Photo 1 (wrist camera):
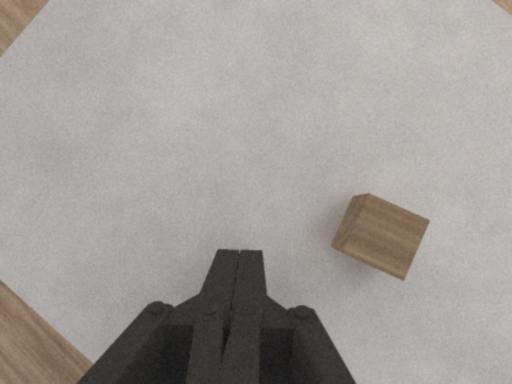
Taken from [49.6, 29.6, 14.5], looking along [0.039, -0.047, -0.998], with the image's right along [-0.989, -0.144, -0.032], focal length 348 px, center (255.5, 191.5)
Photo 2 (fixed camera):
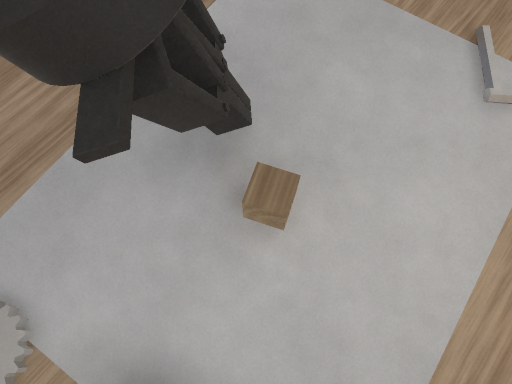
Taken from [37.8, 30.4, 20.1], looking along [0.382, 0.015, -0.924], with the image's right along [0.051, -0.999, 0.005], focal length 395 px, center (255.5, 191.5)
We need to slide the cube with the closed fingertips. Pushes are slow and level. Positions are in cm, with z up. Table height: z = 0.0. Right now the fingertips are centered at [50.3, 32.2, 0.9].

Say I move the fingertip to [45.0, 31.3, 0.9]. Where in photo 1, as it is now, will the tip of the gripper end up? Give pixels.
[380, 271]

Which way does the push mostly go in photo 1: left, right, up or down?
right

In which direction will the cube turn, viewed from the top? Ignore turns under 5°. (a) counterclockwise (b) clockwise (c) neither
a
